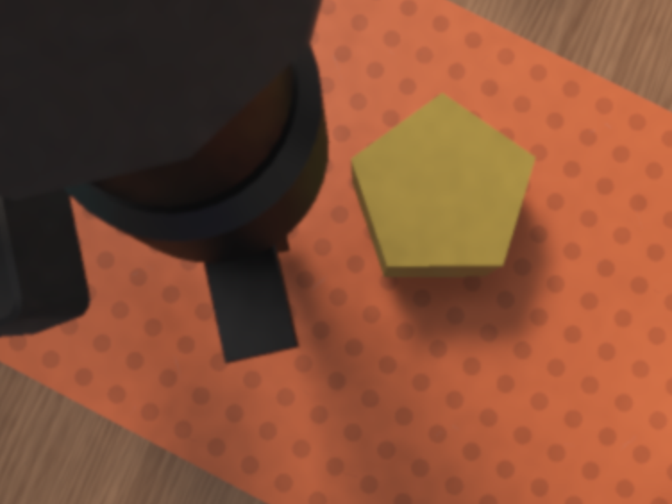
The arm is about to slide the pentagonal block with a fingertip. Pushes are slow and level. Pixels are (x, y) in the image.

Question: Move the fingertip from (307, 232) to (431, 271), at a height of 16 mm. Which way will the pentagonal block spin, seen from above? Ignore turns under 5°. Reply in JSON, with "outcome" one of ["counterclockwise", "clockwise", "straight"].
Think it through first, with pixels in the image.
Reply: In the image, it goes mostly right.
The center of mass is at (438, 198).
The push's line passes below the center of mass.
Pushing right, below the center of mass, turns it counterclockwise.
Answer: {"outcome": "counterclockwise"}
